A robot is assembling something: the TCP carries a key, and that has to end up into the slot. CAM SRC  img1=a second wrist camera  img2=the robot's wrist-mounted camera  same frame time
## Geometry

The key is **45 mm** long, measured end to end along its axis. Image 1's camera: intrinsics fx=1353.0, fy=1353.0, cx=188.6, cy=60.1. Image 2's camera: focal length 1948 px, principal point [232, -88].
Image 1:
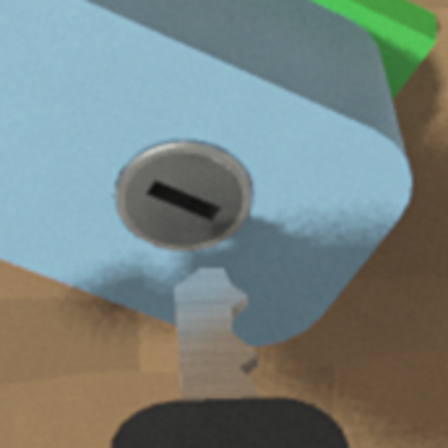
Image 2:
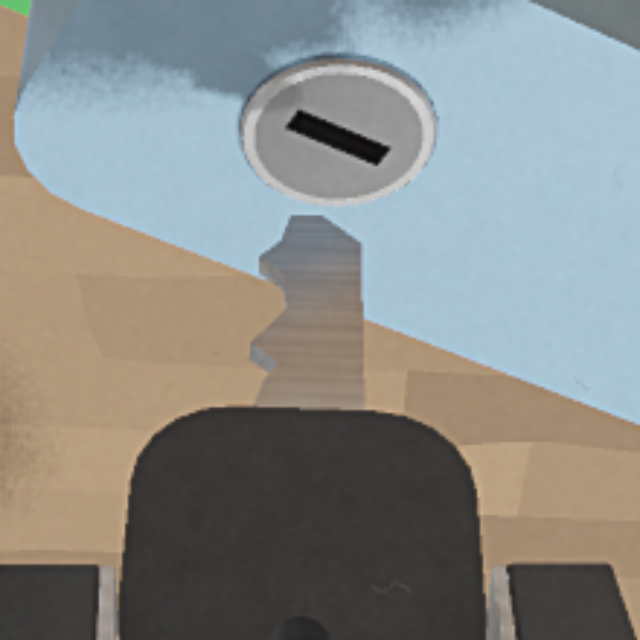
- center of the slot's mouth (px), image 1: [183, 200]
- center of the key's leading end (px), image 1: [211, 274]
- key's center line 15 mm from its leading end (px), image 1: [220, 368]
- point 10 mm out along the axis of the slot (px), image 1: [185, 253]
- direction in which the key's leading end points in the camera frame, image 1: [-0.05, -0.56, 0.83]
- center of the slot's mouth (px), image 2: [338, 137]
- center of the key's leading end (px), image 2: [306, 224]
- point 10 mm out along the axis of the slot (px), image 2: [342, 218]
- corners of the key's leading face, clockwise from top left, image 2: [290, 214], [323, 215], [322, 233], [290, 232]
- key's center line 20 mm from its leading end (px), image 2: [304, 414]
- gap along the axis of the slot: 12.2 mm
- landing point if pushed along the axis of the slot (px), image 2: [303, 124]
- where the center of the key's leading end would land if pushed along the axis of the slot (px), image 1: [208, 209]
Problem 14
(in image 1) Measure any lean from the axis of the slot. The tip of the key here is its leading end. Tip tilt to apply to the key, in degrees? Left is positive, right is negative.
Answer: -2°
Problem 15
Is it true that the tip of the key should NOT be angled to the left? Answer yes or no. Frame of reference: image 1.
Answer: yes
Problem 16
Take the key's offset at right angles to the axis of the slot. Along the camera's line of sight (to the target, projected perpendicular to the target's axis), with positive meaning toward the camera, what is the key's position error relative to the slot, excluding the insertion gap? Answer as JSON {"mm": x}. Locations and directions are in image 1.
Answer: {"mm": -1.6}
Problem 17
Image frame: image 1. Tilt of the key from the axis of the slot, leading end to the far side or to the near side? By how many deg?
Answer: 1° to the near side
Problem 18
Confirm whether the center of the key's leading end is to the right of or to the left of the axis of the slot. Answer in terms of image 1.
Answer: right
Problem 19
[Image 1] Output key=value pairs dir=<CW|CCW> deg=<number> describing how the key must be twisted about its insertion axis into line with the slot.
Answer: dir=CW deg=28
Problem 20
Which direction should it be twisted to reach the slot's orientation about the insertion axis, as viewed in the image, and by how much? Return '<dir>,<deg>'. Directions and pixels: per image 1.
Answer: clockwise,28
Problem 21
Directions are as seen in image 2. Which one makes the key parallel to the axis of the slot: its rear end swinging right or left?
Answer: right
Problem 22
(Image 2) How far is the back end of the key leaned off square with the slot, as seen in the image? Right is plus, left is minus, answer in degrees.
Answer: -2°
